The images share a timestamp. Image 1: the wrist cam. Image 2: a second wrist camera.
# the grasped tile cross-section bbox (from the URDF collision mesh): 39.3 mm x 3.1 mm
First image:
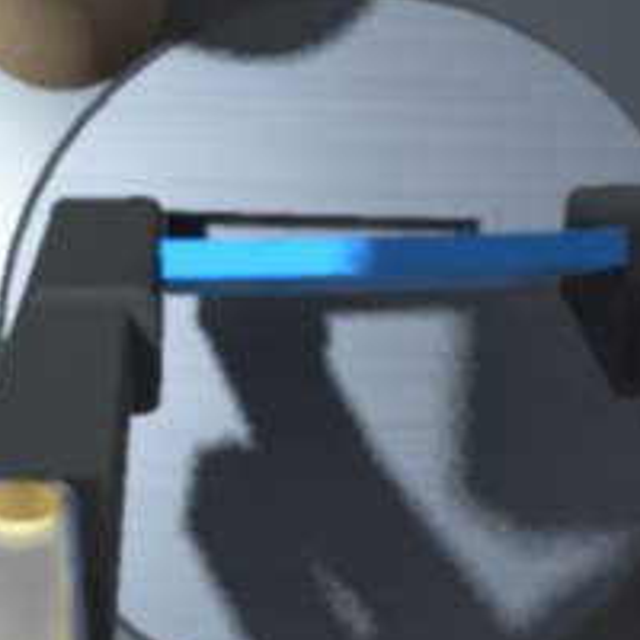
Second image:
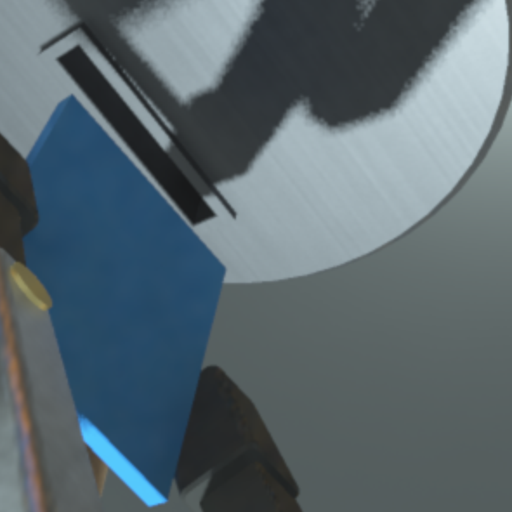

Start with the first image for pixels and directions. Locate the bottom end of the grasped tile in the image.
(335, 279)
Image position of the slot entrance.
(323, 235)
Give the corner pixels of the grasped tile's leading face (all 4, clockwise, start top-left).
(166, 269), (499, 261), (500, 287), (166, 296)
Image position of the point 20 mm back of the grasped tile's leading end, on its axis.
(357, 270)
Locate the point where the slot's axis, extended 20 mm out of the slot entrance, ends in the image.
(338, 222)
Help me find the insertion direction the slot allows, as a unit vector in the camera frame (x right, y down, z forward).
[0.00, 0.18, 0.98]
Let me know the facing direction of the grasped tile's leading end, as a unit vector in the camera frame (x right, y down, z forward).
[-0.02, 0.18, 0.98]
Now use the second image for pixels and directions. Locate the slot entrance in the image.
(138, 139)
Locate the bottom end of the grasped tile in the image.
(144, 186)
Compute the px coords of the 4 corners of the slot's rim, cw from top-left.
(56, 59), (78, 45), (216, 215), (193, 225)
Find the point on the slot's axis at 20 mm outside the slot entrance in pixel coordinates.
(111, 205)
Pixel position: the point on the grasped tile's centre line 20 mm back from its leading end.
(113, 264)
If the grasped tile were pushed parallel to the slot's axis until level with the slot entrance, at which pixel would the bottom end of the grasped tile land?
(167, 124)
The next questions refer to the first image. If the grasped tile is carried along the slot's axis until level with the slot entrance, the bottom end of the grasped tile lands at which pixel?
(321, 285)
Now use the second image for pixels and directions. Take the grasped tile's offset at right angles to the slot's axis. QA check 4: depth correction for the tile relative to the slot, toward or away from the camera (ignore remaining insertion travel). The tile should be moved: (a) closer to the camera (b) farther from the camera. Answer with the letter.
b
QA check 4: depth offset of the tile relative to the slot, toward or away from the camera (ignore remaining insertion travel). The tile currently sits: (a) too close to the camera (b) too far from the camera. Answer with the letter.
a
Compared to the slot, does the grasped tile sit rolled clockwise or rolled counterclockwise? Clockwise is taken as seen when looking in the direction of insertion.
Counterclockwise
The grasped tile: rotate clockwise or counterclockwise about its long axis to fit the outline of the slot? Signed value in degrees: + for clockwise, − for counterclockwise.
+3
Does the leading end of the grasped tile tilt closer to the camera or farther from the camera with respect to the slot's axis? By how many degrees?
1° farther
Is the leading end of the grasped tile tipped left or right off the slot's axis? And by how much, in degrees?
1° right
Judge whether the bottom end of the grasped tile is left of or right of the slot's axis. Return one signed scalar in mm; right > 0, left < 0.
+4
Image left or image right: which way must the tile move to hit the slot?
Image left
